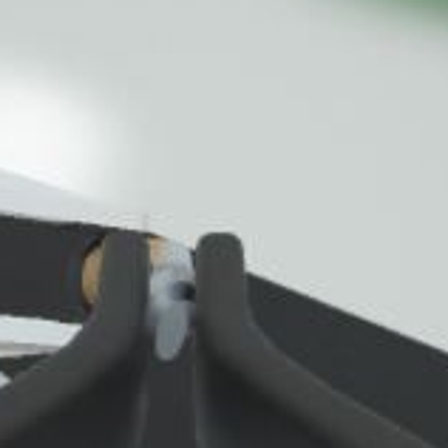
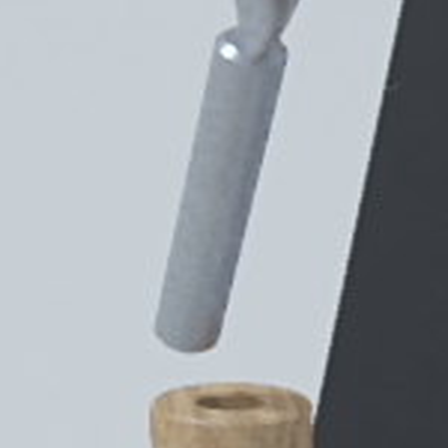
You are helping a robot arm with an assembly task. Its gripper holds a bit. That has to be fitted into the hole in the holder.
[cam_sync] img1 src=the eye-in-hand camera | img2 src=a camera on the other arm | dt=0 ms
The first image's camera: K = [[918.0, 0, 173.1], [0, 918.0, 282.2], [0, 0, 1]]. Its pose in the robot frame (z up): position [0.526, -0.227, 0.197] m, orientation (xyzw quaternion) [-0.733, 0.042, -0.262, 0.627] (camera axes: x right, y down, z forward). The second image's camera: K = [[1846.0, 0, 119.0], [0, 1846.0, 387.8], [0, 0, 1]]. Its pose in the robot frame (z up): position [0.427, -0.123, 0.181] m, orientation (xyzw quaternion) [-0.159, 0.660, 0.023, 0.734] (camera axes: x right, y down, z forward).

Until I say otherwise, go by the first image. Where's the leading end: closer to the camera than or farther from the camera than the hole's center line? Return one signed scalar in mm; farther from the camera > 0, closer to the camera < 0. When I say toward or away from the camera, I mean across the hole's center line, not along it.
-0.5
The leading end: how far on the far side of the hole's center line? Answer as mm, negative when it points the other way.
-0.5
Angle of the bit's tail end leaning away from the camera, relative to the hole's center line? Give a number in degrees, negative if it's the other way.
-26
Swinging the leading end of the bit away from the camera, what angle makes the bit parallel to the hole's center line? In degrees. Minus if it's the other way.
-26
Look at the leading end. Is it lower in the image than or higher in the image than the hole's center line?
higher
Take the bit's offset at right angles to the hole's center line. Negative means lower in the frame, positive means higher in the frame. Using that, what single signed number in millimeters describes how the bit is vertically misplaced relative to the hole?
+4.4 mm
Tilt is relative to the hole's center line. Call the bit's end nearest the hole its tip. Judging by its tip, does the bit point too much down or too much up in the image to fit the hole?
up
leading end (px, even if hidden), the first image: (172, 257)
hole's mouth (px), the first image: (158, 281)
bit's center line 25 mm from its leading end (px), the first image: (172, 275)
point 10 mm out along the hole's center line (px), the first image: (183, 283)
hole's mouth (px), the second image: (231, 400)
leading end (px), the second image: (185, 337)
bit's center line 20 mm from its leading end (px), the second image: (226, 155)
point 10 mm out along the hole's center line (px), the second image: (231, 296)
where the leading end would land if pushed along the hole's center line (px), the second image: (185, 403)
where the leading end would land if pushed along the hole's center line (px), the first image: (156, 257)
